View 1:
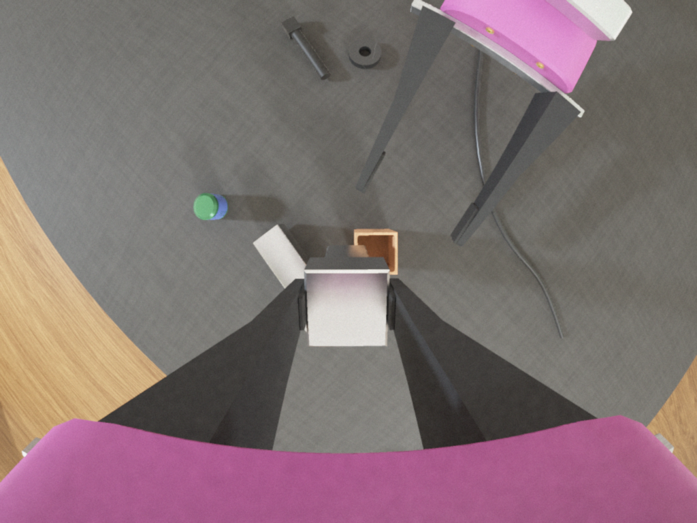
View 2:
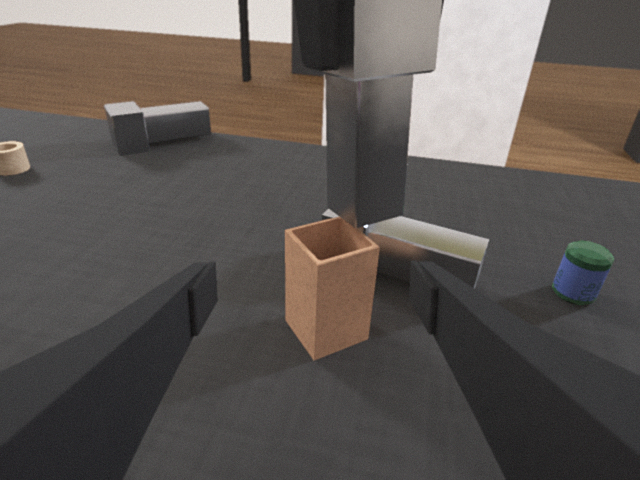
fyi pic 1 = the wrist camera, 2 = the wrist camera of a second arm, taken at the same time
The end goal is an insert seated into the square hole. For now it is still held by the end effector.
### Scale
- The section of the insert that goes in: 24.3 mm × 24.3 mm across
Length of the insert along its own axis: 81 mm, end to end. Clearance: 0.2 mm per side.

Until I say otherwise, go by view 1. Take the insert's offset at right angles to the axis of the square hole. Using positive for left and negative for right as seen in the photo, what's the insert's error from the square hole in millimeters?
+19.4 mm
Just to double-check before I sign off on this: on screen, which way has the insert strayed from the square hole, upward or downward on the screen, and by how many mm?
Downward, 5.9 mm
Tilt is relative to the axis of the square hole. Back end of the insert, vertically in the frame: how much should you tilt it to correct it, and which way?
5°, up
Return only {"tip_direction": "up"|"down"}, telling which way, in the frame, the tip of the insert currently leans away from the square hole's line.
{"tip_direction": "up"}
